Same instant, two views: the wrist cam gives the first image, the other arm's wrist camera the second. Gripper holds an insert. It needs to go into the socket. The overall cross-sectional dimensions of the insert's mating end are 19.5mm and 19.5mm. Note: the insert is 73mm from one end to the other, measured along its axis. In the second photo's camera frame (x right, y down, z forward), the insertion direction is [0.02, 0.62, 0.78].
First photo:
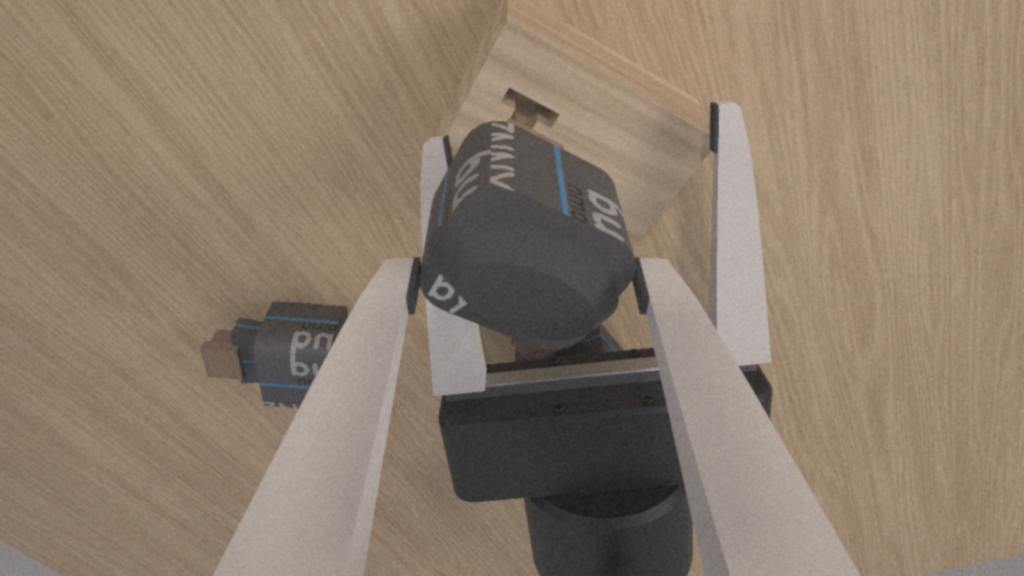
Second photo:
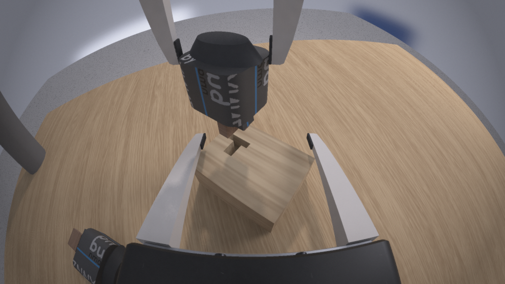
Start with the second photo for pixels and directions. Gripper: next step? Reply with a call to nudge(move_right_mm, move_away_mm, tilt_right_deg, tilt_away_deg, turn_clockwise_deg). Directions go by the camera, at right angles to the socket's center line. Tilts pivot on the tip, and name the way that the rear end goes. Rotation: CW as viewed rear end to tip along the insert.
nudge(0.0, 0.0, -1, 0, 0)
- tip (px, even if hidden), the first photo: x=521, y=155
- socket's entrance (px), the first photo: x=520, y=125
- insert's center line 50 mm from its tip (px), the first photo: x=525, y=244
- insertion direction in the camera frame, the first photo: [0.00, -0.63, 0.77]
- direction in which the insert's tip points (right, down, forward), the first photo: [-0.01, -0.63, 0.78]
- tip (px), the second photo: x=231, y=129
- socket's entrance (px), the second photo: x=234, y=146
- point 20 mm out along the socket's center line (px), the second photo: x=232, y=130
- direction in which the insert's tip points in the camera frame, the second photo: [0.01, 0.63, 0.78]
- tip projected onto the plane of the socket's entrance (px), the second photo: x=234, y=146
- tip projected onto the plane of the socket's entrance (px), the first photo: x=520, y=125
